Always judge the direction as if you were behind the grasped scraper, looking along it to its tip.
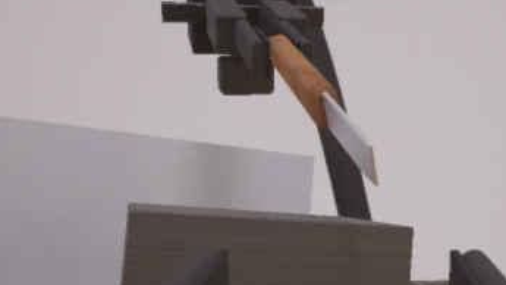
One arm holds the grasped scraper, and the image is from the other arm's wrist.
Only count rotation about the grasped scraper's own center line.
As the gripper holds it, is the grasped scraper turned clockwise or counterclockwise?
Clockwise
